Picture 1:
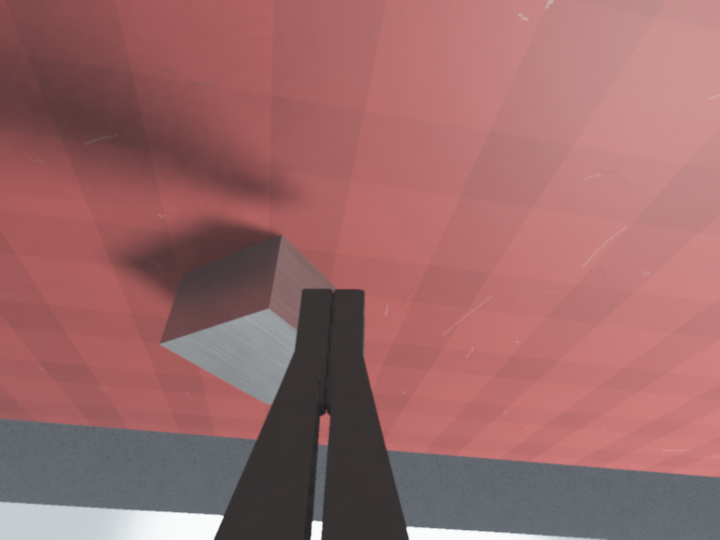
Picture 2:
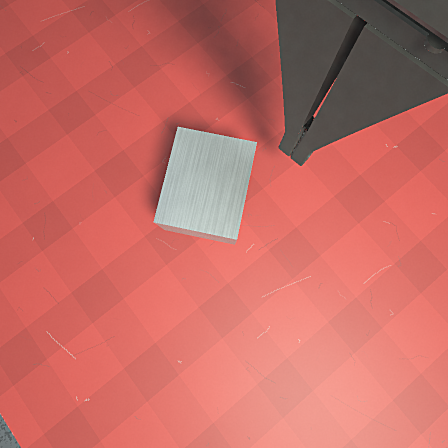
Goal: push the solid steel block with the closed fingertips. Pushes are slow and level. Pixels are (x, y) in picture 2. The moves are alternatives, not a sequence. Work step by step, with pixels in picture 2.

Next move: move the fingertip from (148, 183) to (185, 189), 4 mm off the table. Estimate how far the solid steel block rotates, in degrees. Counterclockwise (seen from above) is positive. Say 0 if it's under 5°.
Center of mass: (207, 188)
Looking along the push, its line passes 1 mm left of the center of mass.
That leaves almost no lever to turn it.
Answer: 0

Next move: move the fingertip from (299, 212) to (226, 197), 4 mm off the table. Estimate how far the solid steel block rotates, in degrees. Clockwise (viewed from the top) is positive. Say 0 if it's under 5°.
Center of mass: (207, 188)
The line of the push goes through the center of mass.
That leaves almost no lever to turn it.
Answer: 0
